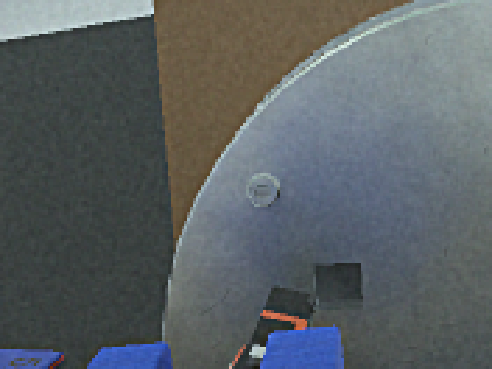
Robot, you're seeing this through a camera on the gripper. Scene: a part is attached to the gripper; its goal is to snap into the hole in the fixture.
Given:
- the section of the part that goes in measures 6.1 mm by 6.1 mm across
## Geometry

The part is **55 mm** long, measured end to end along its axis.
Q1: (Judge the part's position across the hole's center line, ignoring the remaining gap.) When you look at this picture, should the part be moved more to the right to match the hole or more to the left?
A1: right
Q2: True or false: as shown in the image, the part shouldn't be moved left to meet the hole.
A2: True
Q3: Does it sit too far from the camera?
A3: Yes.
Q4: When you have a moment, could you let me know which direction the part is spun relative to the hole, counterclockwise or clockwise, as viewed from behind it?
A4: Clockwise
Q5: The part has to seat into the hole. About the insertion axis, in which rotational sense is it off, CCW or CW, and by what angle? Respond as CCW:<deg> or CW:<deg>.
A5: CW:13
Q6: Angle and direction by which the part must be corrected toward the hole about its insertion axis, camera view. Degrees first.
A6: 13° counterclockwise
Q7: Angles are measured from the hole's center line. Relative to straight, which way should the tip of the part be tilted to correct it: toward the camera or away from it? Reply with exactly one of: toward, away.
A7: away
